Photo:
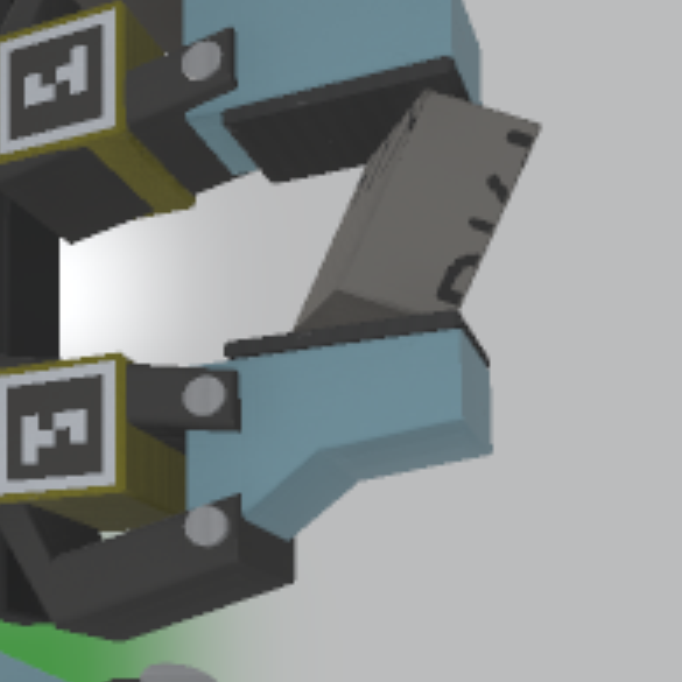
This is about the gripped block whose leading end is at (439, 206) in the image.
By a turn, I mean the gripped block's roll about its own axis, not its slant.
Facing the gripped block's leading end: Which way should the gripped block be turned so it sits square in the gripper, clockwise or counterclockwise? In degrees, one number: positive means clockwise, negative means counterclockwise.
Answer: -23

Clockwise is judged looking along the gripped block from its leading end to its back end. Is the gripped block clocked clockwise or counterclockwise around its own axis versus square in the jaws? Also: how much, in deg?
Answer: 23° clockwise
